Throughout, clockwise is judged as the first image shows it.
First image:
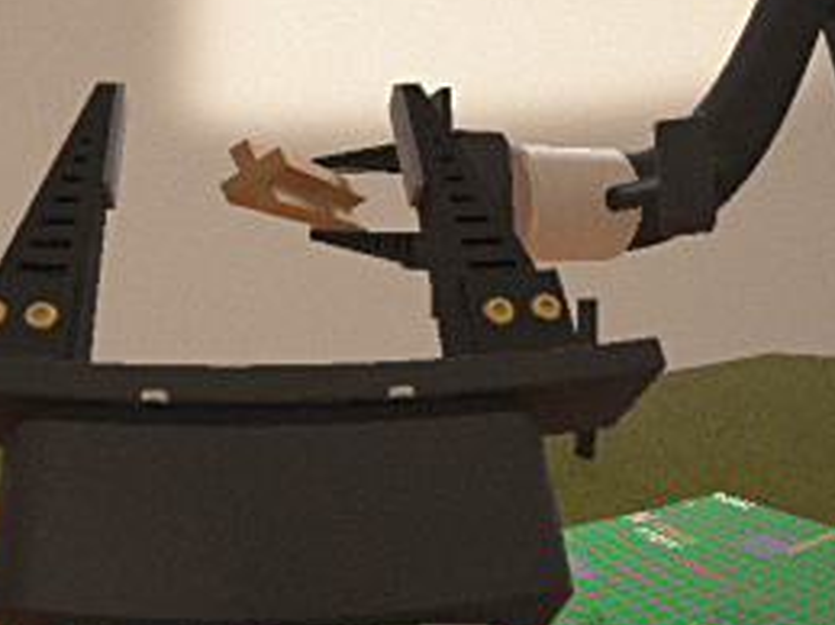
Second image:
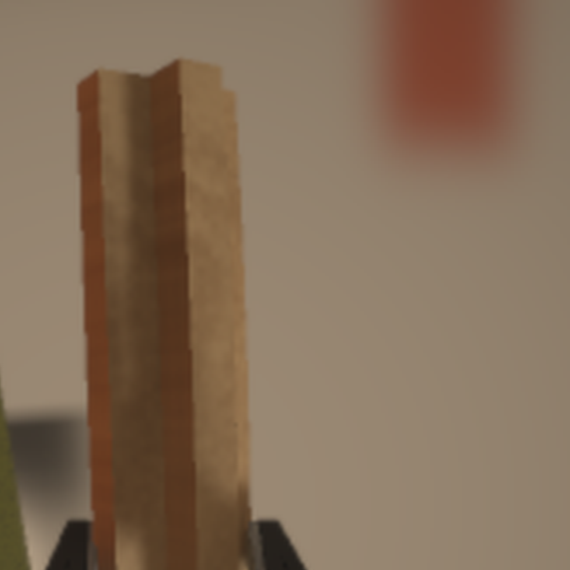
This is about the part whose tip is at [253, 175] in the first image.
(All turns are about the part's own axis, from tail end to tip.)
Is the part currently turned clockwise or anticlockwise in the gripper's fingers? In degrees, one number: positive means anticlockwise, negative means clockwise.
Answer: 29
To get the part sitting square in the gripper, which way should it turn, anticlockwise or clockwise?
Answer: Clockwise
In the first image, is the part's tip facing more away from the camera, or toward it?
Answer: Toward
